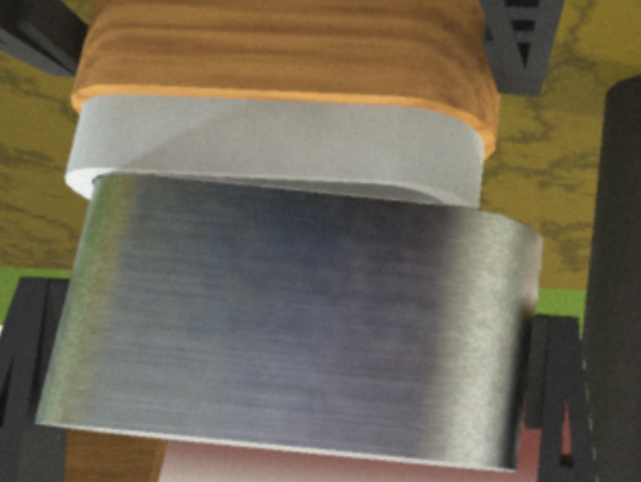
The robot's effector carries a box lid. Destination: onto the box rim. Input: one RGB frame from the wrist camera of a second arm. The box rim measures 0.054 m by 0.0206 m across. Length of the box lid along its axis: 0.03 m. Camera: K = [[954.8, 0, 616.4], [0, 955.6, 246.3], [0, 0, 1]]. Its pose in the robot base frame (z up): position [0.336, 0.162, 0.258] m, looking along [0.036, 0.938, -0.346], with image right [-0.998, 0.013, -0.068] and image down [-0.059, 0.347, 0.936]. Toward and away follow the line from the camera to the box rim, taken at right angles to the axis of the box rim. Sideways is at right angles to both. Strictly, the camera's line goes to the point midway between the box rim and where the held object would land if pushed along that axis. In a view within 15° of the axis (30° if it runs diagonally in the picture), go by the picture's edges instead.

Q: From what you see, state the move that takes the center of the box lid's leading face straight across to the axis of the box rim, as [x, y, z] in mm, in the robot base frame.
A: [7.0, -0.2, 0.1]
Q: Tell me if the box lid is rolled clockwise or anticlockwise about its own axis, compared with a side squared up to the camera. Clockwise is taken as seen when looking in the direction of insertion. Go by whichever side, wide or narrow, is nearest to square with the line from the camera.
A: anticlockwise
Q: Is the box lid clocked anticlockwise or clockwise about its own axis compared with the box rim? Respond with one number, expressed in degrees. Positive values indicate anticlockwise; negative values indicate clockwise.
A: -3
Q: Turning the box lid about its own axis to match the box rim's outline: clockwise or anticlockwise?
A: anticlockwise
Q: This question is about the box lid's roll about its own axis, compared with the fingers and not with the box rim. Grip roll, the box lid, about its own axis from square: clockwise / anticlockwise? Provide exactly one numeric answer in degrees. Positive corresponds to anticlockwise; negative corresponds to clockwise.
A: 0
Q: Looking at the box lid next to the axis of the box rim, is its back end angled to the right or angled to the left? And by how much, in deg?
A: 1° left
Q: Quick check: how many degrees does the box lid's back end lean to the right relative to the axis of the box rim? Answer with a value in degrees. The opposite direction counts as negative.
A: -1
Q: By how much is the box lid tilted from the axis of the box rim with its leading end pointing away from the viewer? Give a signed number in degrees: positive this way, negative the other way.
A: -3
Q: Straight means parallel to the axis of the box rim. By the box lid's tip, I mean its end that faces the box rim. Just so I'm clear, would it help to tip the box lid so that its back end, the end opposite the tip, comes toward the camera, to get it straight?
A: Yes
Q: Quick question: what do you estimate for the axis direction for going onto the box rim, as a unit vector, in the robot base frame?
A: [0.01, -0.05, -1.00]
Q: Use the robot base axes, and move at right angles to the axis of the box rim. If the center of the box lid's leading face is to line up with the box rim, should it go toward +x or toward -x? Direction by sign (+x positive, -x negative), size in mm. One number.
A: 7.0
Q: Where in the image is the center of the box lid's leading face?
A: (326, 217)
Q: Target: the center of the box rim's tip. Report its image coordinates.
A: (276, 202)
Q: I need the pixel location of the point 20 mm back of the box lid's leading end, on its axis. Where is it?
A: (299, 365)
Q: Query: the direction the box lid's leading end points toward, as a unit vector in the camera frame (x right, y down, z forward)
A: [0.09, -0.96, 0.26]
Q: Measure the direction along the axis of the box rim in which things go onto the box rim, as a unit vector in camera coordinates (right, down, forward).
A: [0.05, -0.95, 0.30]
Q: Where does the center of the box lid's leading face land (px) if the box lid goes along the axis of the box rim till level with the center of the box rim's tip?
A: (328, 205)
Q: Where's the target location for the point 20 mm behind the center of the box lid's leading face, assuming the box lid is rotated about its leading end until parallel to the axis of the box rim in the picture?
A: (303, 365)
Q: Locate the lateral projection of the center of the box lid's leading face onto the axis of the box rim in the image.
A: (274, 214)
